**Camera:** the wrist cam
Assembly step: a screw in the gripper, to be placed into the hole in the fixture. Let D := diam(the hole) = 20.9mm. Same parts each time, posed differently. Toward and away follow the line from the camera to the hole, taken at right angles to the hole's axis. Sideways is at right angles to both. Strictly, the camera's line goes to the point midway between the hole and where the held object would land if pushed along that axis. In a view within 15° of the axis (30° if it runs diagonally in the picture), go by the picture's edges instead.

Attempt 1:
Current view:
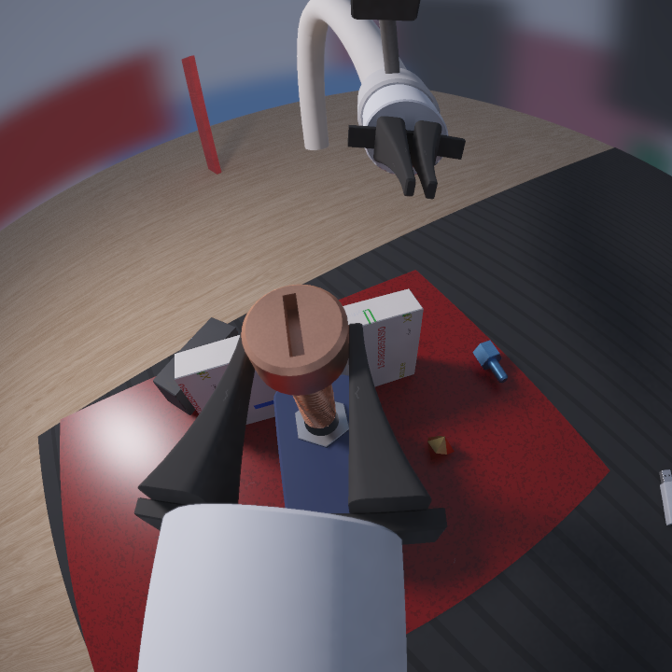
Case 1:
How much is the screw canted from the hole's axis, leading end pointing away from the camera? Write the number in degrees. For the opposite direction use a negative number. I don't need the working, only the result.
11

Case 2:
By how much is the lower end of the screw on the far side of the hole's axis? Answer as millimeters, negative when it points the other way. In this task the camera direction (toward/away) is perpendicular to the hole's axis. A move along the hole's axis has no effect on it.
-0.2
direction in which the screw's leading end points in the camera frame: [0.06, 0.52, 0.85]

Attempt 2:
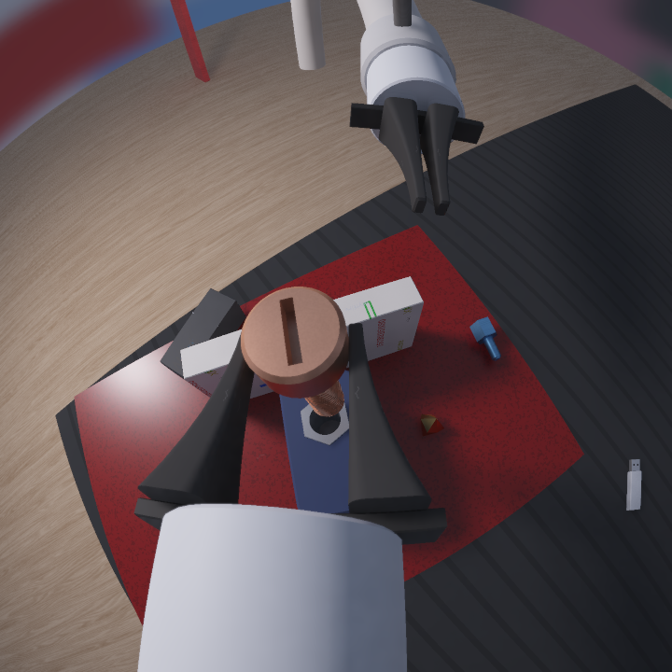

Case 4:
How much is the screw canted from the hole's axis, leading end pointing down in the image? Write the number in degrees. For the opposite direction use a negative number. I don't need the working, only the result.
0

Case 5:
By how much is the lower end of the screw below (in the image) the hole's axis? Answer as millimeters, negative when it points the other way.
-4.6
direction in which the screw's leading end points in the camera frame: [0.12, 0.43, 0.90]

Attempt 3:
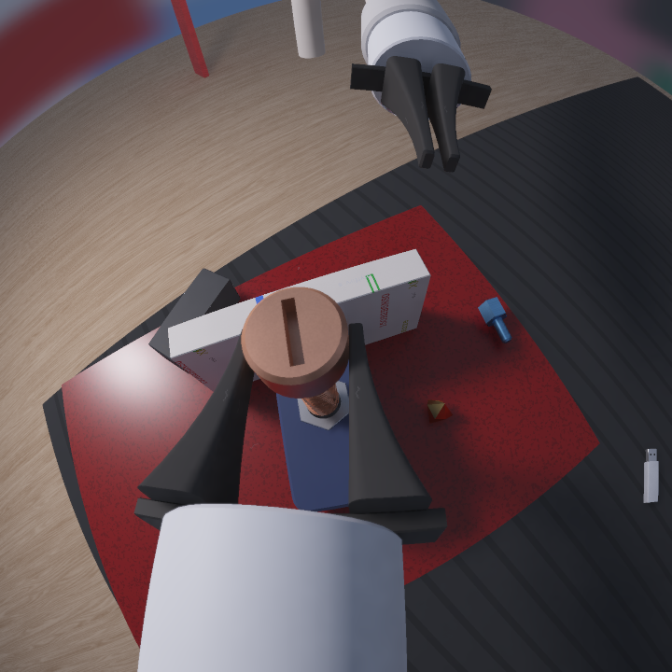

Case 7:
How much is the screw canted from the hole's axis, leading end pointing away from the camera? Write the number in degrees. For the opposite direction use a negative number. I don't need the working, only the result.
0

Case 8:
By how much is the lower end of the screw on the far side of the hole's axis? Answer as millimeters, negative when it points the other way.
0.0
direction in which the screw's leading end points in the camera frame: [0.08, 0.42, 0.90]

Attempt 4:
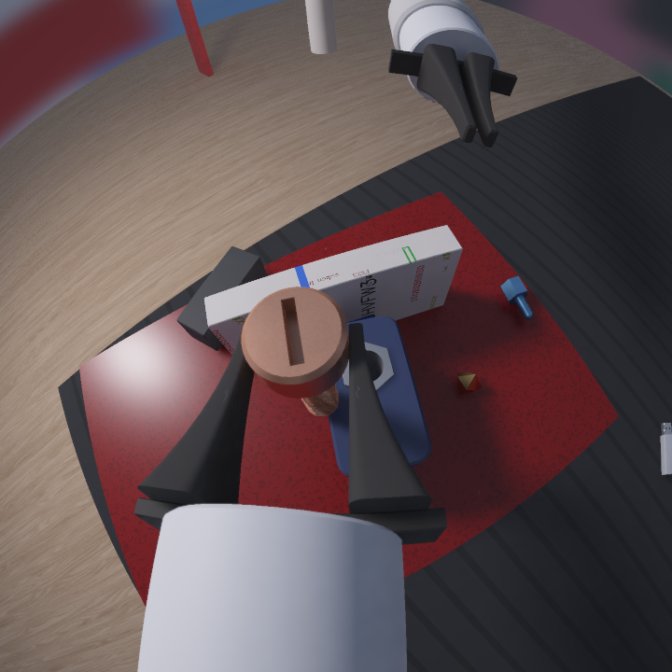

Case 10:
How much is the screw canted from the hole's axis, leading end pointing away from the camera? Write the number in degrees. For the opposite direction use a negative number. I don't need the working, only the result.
0

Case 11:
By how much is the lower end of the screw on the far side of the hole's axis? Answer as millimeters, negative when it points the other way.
-17.1
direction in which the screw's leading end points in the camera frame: [0.08, 0.43, 0.90]

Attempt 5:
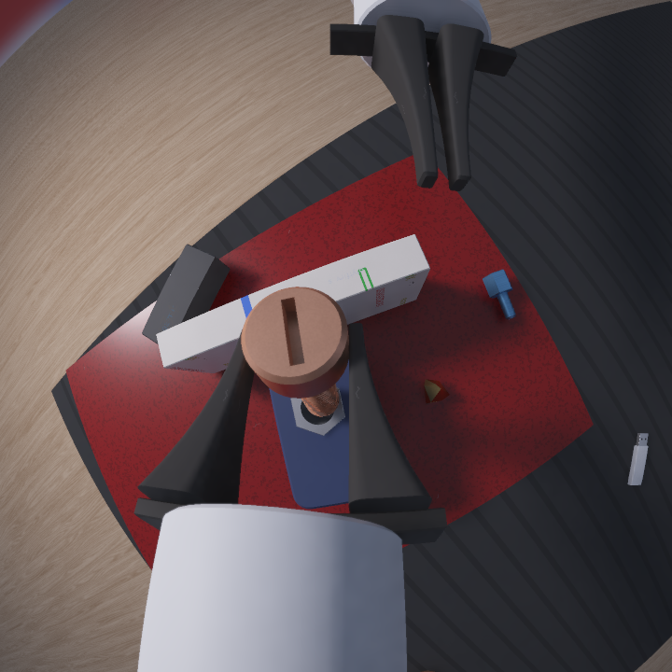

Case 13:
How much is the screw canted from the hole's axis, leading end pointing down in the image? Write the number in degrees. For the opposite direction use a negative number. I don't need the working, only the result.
17

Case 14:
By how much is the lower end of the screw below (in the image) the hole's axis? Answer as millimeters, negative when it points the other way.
-4.6
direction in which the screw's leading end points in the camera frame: [0.08, 0.43, 0.90]
